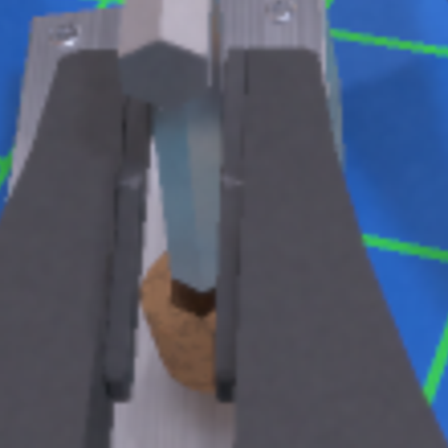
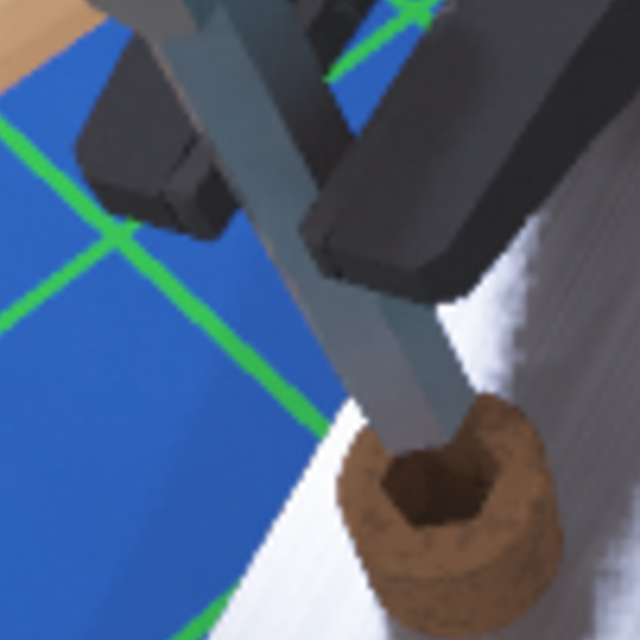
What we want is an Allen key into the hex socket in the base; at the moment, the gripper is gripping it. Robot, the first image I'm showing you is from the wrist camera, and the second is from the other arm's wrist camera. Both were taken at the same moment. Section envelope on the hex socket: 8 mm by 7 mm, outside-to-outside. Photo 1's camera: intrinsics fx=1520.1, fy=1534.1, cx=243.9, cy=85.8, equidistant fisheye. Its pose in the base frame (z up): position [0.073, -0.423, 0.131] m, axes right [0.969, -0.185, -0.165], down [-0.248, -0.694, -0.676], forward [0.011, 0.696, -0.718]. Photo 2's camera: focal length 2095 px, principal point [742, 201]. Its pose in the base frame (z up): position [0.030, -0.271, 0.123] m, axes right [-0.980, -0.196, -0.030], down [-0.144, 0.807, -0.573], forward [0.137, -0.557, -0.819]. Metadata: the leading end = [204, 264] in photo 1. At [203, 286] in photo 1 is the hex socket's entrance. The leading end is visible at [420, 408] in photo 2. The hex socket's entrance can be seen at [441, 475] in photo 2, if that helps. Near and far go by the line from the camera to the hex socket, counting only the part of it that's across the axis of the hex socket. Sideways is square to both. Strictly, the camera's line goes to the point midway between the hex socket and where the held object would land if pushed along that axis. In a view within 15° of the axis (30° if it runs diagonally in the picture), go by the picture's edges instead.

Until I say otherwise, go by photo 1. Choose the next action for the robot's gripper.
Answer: Tilt the Allen key's rear end 7 degrees left, pivoting on its leading end. Move the Allen key 1 mm left and 2 mm away from the camera. Then push it straight in.
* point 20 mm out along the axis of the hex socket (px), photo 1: [163, 162]
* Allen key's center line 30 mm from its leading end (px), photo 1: [184, 51]
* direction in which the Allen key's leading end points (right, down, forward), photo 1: [0.04, 0.69, 0.72]
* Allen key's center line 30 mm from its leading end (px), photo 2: [259, 101]
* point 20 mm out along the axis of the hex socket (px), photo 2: [388, 309]
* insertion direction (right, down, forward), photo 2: [0.03, 0.57, 0.82]
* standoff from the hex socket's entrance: 6 mm
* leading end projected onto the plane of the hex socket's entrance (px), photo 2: [434, 451]
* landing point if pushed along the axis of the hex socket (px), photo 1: [214, 296]
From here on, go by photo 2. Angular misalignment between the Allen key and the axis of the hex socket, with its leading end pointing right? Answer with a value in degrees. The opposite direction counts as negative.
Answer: 6
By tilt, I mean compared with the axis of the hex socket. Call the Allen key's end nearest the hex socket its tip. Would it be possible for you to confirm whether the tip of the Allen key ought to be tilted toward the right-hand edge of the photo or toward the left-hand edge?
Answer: It ought to be tilted toward the left-hand edge.
